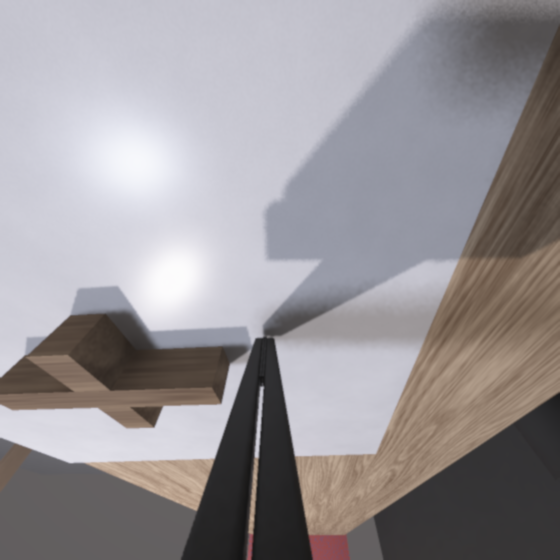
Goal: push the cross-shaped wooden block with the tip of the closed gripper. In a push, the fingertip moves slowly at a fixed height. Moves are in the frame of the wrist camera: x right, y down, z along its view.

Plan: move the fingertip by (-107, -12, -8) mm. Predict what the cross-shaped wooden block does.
It slides, and turns counterclockwise by about 25° (seen from above).

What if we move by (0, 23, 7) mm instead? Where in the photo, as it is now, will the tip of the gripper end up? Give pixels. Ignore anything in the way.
(266, 375)
